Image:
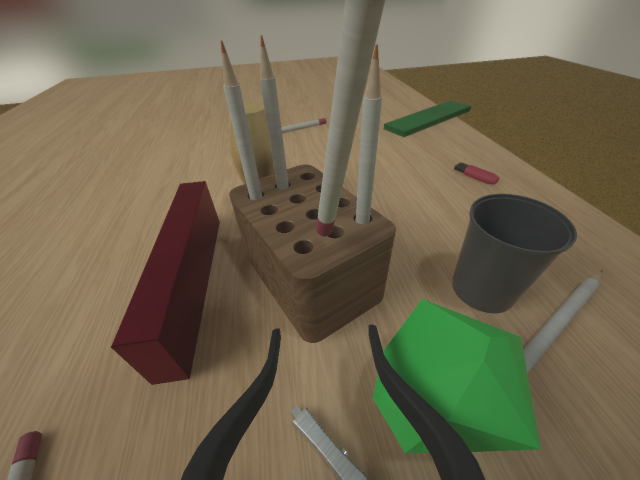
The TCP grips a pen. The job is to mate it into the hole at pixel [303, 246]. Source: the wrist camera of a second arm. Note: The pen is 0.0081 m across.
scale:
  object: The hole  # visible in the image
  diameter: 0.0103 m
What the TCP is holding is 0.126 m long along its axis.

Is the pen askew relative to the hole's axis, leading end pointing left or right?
Left

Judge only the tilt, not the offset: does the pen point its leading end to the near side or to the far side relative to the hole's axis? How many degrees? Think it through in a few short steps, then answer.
If it were straight, the pen would be seen about 49° from end-on
It's seen about 31° from end-on
Its top leans 49 - 31 = 18° to the near side, so its leading end points to the far side
Final answer: Far side, 18 deg

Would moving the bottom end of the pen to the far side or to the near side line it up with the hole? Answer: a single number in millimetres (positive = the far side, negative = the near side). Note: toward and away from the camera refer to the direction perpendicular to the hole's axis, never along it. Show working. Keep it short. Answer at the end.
Leading end at (324, 230), hole at (303, 246)
Gap along the axis ≈ 11.8 mm
Pushed straight in, it lands at (324, 247)
Its miss has a component of 2.8 px to the near side
Scale that way ≈ 1.33 px/mm
Offset = 2.8 / 1.33 = 2.1 mm
Final answer: +2.1

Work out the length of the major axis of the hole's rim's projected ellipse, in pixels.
20 px

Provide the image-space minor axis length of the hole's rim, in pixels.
14 px

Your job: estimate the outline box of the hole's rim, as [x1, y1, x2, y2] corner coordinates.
[293, 239, 313, 253]

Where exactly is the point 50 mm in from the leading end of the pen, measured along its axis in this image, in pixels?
(337, 154)

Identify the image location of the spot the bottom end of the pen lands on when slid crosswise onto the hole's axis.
(301, 229)

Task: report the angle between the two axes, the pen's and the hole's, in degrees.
20 deg
